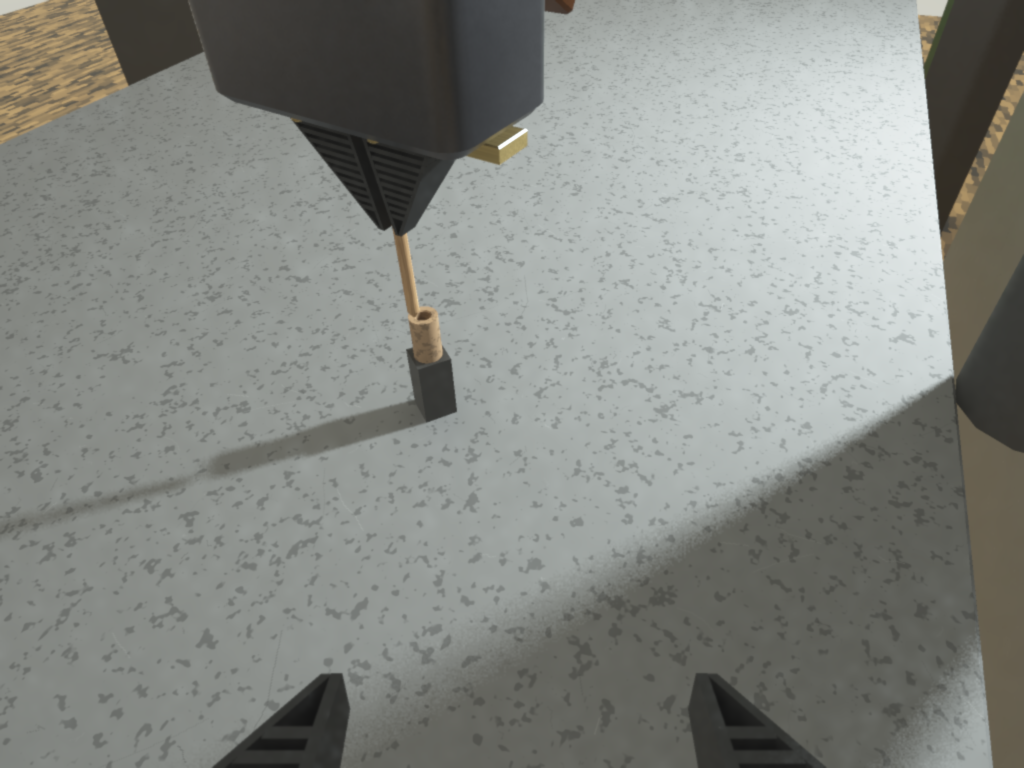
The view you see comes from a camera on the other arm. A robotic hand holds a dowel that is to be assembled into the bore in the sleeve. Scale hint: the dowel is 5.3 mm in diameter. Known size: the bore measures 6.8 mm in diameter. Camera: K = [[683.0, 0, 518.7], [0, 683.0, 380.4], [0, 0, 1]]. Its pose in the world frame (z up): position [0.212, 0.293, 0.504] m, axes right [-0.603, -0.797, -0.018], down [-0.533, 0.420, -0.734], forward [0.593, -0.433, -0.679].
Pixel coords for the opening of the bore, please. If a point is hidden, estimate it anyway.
(422, 315)
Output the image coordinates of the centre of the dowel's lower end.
(414, 316)
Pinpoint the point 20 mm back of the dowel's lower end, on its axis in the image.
(407, 276)
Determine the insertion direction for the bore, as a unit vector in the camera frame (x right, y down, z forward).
[0.02, 0.73, 0.68]
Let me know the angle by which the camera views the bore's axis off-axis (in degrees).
53
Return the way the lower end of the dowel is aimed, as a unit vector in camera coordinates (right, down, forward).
[0.05, 0.77, 0.64]
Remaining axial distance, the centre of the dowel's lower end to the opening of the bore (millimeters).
3.1 mm
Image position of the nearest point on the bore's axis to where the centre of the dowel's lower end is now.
(422, 309)
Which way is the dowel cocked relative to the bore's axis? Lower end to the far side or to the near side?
near side
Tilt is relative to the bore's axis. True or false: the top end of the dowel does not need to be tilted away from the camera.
True
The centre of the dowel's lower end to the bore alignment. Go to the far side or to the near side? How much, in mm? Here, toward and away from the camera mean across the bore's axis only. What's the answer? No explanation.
4.3 mm to the far side
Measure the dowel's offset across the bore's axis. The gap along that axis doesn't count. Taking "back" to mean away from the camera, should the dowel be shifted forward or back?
back
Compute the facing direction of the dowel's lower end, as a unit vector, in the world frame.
[-0.06, 0.01, -1.00]
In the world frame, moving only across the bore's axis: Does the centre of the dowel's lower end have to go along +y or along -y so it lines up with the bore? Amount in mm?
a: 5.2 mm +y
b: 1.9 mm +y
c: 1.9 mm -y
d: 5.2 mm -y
d
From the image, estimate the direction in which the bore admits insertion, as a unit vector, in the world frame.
[0.00, 0.00, -1.00]
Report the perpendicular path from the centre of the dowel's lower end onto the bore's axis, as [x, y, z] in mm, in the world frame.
[2.3, -5.2, 0.0]
